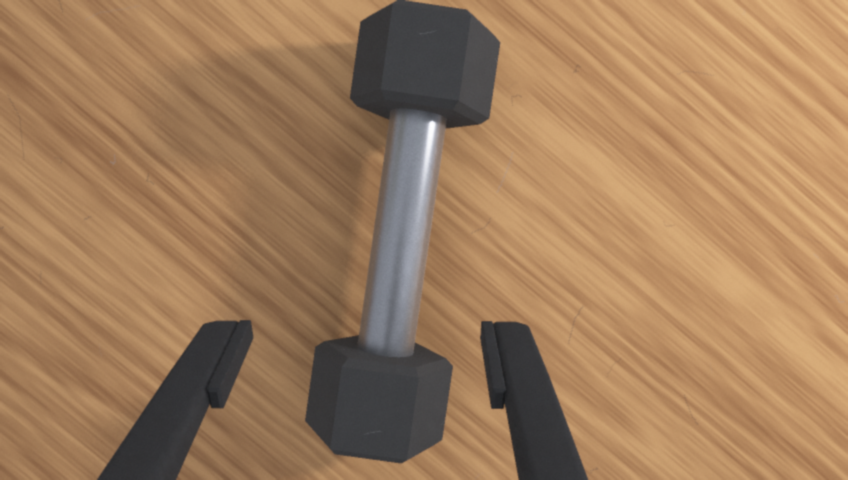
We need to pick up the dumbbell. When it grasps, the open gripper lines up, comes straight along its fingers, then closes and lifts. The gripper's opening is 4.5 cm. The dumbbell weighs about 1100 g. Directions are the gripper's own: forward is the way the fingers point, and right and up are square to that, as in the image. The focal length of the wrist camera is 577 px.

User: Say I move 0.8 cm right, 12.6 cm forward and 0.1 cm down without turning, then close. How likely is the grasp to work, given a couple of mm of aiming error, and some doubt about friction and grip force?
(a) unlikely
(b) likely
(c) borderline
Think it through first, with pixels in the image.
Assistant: Open fingertips: (356, 141) and (471, 142)
Their height above the table: 4.1 cm
Way in: clear.
Between the pads: nothing. They close 0.3 cm short of it.
Answer: a

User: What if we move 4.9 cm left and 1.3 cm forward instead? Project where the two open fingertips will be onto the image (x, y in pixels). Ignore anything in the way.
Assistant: (42, 291) and (249, 292)

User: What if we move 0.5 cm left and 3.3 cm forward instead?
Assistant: (269, 249) and (449, 250)
